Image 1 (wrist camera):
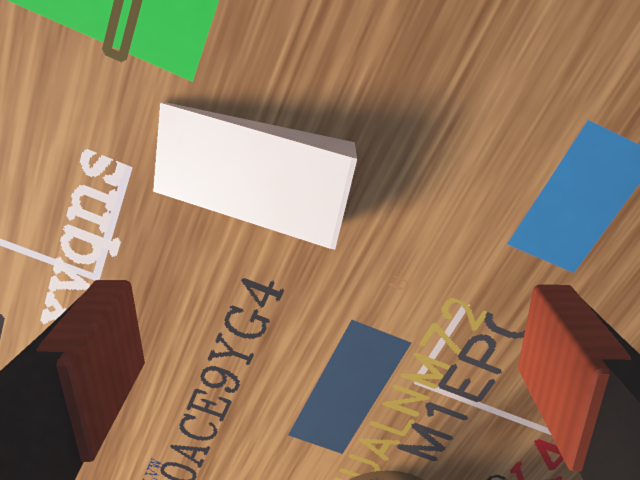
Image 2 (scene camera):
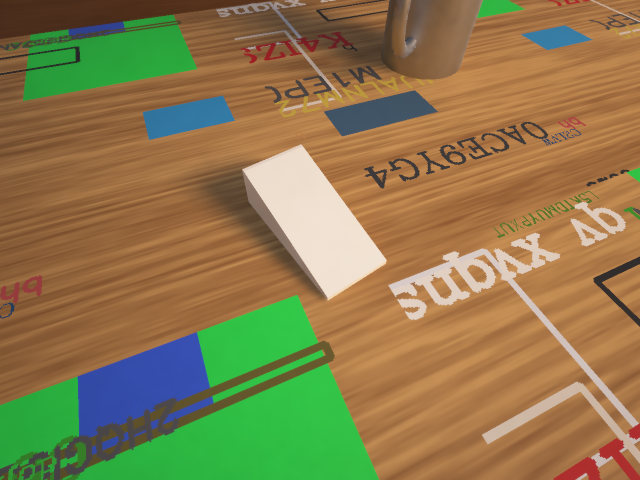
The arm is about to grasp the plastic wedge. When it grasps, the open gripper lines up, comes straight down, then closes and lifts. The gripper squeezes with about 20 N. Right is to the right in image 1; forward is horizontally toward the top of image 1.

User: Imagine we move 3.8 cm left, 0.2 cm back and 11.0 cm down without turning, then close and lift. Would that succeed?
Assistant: No
